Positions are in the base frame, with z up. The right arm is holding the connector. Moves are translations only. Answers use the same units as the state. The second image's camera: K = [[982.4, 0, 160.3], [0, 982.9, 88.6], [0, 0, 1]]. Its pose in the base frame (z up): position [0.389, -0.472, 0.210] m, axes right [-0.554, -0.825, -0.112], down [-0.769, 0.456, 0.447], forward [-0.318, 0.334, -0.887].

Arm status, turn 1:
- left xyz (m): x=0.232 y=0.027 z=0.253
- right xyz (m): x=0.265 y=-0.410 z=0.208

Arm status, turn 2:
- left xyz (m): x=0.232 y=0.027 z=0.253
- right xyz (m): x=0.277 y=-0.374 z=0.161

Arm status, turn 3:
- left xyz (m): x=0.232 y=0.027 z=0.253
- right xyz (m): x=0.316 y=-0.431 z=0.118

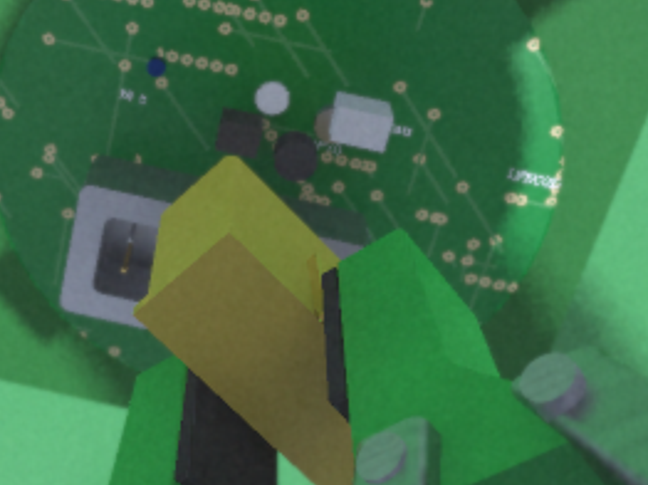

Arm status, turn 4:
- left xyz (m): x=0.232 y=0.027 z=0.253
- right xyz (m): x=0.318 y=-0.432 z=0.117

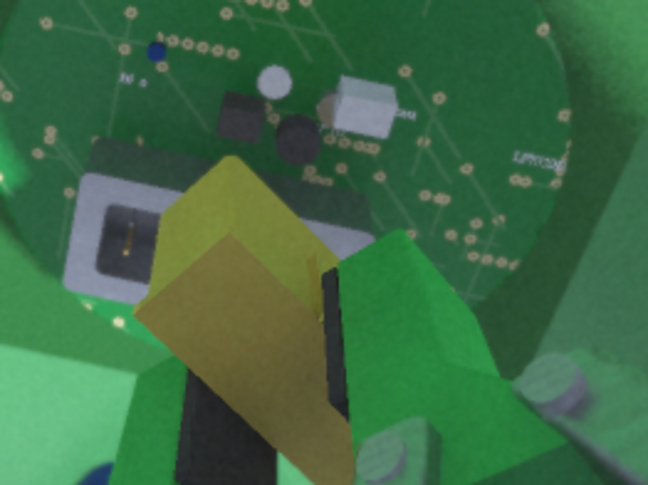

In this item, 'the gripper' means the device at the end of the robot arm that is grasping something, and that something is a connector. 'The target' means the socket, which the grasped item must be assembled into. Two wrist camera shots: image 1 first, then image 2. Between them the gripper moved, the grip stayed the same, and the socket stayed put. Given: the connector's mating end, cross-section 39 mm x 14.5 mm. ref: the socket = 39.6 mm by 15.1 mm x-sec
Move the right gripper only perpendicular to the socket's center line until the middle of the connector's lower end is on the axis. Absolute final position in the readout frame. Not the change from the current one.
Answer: x=0.312 y=-0.414 z=0.117
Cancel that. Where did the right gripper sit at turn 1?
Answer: x=0.265 y=-0.410 z=0.208
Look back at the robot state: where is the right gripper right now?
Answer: x=0.318 y=-0.432 z=0.117
